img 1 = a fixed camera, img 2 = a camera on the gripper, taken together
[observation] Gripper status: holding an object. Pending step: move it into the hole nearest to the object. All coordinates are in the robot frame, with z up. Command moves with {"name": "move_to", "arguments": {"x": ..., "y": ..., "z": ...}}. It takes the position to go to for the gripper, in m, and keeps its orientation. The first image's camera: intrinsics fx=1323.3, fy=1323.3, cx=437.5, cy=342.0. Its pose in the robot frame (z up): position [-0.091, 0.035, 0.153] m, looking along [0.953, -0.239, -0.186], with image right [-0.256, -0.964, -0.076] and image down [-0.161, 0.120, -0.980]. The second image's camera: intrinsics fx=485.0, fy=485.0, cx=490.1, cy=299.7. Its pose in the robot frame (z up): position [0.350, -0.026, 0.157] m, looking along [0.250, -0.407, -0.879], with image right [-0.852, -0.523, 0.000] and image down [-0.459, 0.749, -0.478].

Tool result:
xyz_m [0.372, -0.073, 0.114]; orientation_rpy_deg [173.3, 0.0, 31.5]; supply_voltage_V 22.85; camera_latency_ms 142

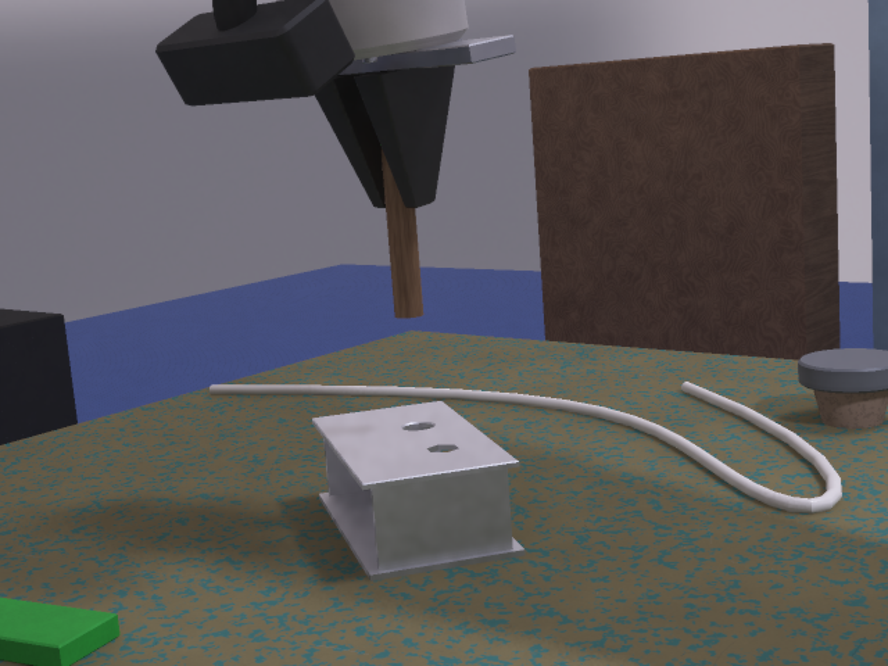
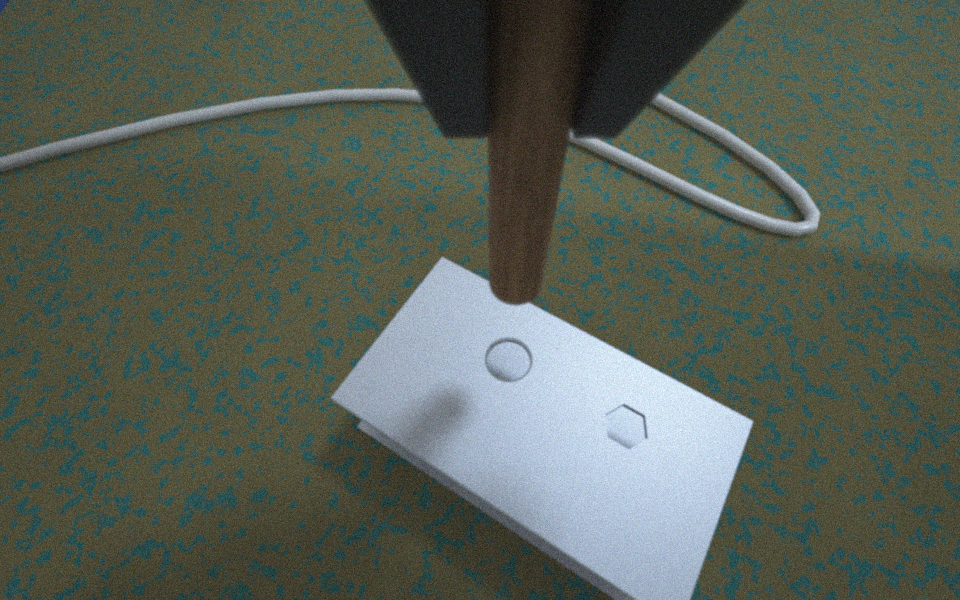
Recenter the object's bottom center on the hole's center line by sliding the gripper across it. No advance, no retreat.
{"name": "move_to", "arguments": {"x": 0.372, "y": -0.073, "z": 0.114}}

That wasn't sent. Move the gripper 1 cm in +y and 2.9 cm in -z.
{"name": "move_to", "arguments": {"x": 0.372, "y": -0.063, "z": 0.085}}
